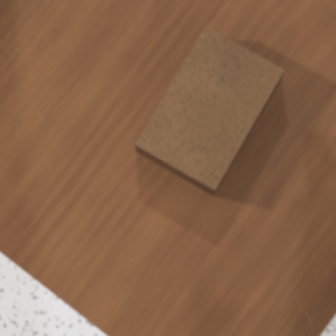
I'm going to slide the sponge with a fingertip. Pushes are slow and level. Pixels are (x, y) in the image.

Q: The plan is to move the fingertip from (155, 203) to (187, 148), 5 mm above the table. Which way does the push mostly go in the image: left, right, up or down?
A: up

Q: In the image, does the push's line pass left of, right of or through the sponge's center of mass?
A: Through it

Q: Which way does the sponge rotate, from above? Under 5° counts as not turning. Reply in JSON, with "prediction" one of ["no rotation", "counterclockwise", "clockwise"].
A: {"prediction": "no rotation"}
